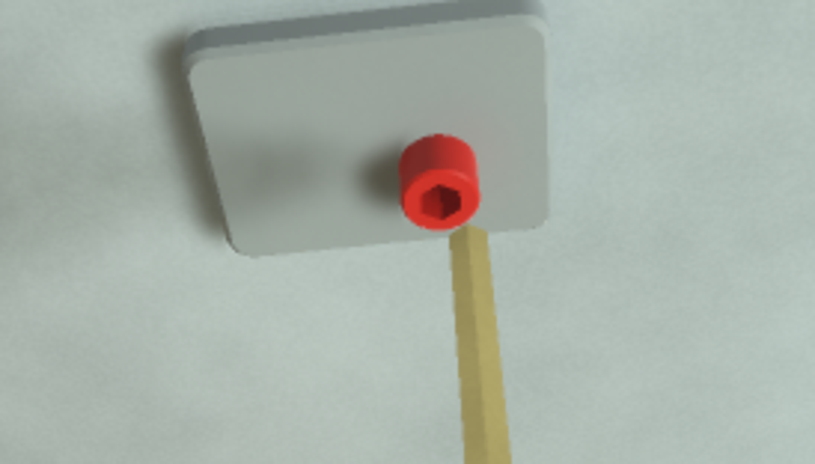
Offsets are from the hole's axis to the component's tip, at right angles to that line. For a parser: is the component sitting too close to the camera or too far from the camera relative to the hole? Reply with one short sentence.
It is too close to the camera.
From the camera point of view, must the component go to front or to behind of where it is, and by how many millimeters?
To behind, 6.5 mm
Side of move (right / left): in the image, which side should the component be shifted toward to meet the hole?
Left
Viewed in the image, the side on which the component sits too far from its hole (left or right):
Right
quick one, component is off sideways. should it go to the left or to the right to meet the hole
to the left
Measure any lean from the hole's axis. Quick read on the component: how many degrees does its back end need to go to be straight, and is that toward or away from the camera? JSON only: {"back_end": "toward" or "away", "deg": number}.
{"back_end": "away", "deg": 10}
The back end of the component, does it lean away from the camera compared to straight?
No
